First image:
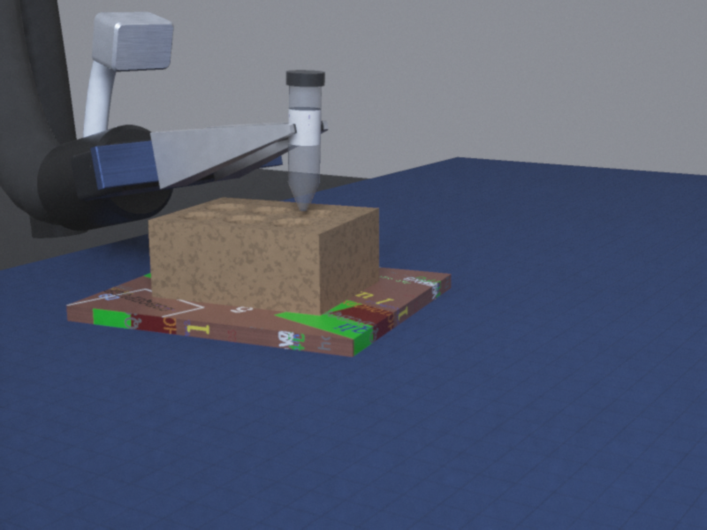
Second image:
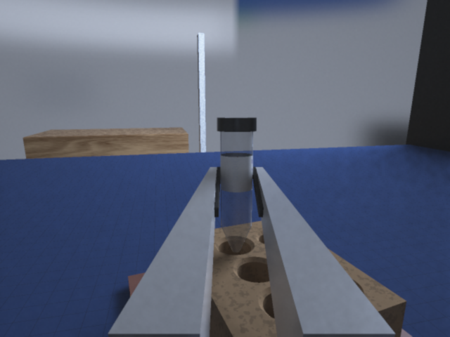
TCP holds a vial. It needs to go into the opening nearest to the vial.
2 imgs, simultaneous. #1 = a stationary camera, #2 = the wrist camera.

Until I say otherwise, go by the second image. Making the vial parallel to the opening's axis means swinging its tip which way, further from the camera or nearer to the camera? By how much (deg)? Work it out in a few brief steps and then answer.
If it were straight, the vial would be seen about 61° from end-on
It's seen about 64° from end-on
Its upper end leans 64 - 61 = 3° further from the camera, so its tip points nearer to the camera
Final answer: further, 3°
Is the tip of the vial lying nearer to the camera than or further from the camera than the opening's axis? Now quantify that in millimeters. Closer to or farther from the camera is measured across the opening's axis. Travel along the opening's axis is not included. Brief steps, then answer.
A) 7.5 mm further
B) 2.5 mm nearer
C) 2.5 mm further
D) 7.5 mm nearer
The second image: tip at (236, 250), opening at (234, 244)
The first image: tip at (303, 210), opening at (314, 213)
Let g be the gap along the axis, d the offset away from the second image's camera, and s the offset to the right in the second image
s ≈ 0.6 mm
In the second image it looks -2.8 mm out along the axis: 0.88 g + 0.47 d = -2.8
In the first image it looks 1.8 mm out along the axis: 0.98 g - 0.14 d - 0.12 s = 1.8
Solving: g = 0.8 mm, d = -7.5 mm
Final answer: D
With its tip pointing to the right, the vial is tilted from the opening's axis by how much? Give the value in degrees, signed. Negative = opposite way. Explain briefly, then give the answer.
Tip at (236, 250)
50 mm back along its center line: (236, 150)
If it were straight, that would be at (237, 151)
The difference has a component of 0.5 px to the left
At about 2.17 px/mm, that's 0.5 / 2.17 = 0.2 mm
Its upper end leans asin(0.2 / 50) = 0° that way
Final answer: 0
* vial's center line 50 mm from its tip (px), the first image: (305, 104)
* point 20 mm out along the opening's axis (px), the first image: (314, 171)
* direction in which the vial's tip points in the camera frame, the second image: [0.00, 0.98, 0.19]
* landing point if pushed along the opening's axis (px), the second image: (236, 252)
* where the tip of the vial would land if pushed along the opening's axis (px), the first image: (303, 212)
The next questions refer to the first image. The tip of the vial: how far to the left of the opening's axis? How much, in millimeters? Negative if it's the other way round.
5.3
